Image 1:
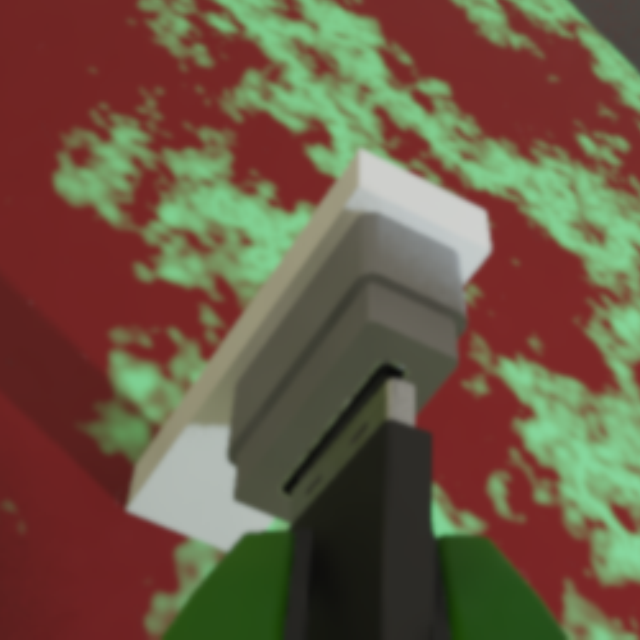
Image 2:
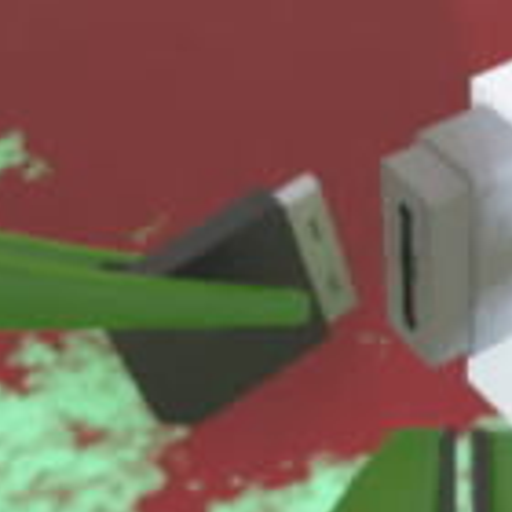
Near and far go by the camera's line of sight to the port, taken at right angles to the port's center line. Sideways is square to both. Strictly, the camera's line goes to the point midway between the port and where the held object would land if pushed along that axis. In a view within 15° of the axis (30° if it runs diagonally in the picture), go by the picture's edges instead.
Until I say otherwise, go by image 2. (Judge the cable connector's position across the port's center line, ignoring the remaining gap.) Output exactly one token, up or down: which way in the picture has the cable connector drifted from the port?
up
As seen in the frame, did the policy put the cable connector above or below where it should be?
Above
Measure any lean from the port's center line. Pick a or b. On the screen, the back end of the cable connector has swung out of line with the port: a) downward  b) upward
a
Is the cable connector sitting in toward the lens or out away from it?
in
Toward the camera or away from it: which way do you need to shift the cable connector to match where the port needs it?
Away
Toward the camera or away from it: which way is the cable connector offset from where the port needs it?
Toward
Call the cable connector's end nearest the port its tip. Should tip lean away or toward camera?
away
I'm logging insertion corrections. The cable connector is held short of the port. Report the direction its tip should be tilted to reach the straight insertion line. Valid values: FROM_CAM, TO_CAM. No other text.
FROM_CAM
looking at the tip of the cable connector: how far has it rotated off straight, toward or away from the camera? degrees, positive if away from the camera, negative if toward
-5°
